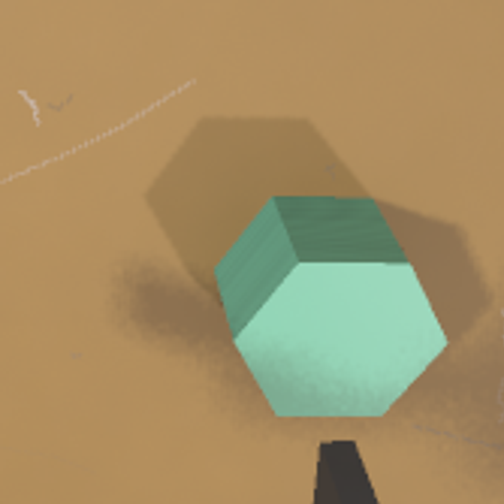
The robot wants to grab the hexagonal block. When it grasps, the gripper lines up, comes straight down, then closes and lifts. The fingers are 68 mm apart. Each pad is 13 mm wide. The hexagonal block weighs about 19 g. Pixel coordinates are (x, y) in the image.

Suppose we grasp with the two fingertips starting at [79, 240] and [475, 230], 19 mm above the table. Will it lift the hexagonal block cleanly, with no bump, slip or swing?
No
